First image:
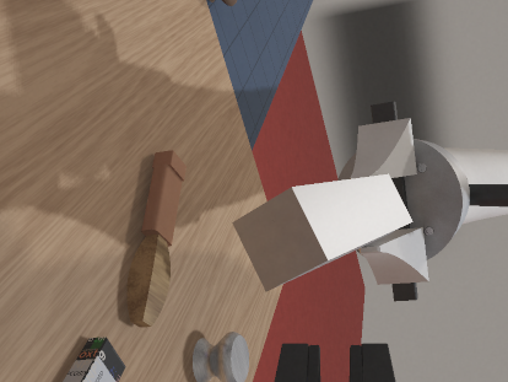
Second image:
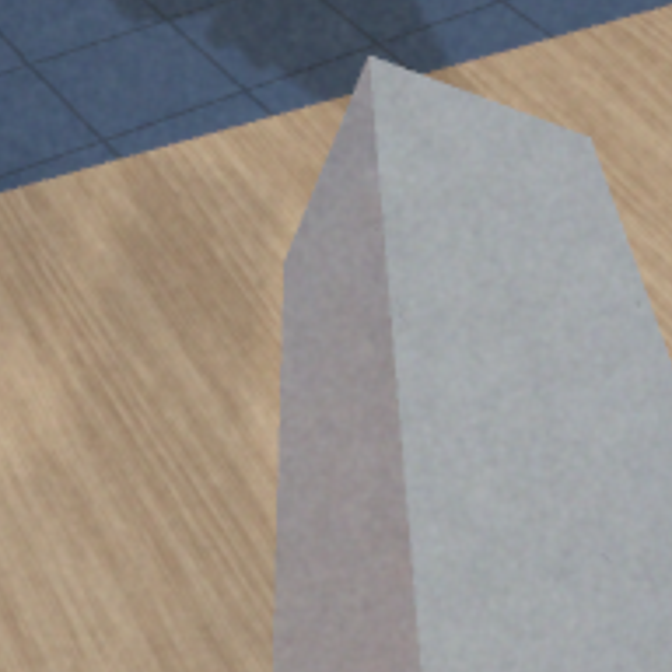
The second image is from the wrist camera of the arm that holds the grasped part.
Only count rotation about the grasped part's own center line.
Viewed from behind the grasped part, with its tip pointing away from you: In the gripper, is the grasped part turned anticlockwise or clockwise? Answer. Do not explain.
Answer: Clockwise
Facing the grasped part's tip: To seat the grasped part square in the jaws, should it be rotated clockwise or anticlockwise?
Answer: Clockwise
